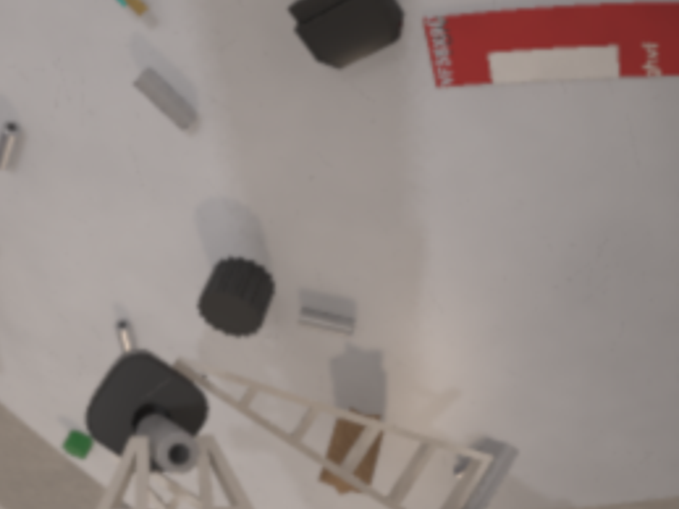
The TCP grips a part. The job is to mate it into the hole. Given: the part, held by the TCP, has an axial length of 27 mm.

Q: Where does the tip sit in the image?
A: (154, 433)
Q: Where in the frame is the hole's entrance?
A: (151, 422)
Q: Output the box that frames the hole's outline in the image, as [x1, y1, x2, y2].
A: [131, 402, 172, 442]
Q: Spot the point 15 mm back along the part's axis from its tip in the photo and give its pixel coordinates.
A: (167, 443)
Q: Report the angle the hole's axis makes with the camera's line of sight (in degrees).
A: 10.4
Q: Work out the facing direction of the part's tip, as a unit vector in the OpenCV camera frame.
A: [-0.23, 0.07, 0.97]
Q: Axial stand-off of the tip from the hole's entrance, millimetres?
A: Unclear when looking along the axis: roughly 7 to 26 mm. A side view would help.
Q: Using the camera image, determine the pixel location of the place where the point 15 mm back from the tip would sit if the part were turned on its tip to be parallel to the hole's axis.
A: (158, 444)
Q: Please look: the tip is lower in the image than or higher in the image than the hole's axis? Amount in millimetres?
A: 1 mm lower
